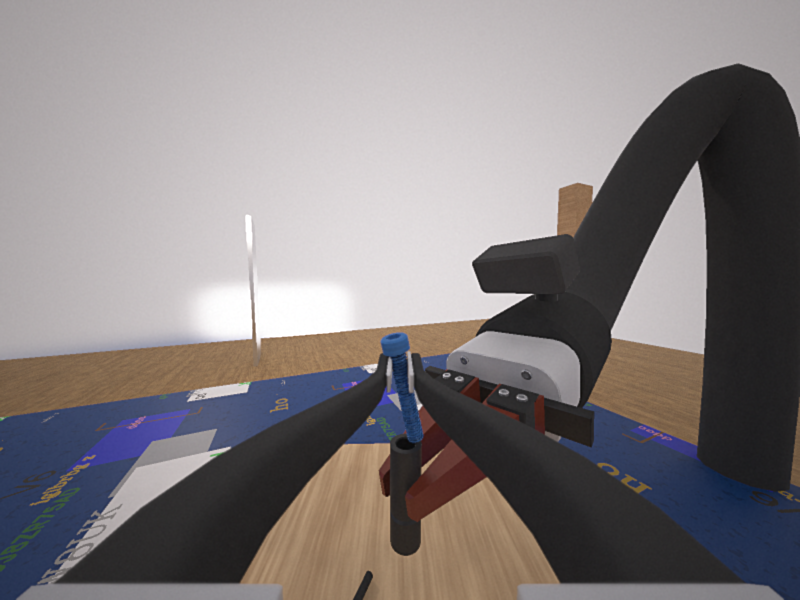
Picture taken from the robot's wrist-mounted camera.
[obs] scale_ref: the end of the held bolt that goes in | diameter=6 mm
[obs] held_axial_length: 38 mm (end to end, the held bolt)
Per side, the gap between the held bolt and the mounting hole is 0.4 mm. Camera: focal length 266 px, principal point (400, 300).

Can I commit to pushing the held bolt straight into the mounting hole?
Not yet. Tilt the held bolt's back end 11° right and 5° away from the camera, pivoting on its tip. Move the held bolt 3.5 mm left and 2.0 mm toward the camera. Then guide it straight in.
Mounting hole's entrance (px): (405, 443)
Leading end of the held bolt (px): (415, 437)
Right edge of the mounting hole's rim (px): (415, 443)
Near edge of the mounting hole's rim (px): (405, 449)
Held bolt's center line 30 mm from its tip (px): (398, 359)
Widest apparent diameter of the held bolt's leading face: 16 px
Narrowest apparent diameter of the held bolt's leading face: 11 px
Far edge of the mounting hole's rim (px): (405, 437)
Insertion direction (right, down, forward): [0.00, 1.00, 0.09]
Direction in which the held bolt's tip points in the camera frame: [0.20, 0.96, 0.17]
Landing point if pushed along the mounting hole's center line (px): (415, 439)
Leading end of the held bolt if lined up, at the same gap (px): (405, 440)
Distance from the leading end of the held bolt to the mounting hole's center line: 4.1 mm
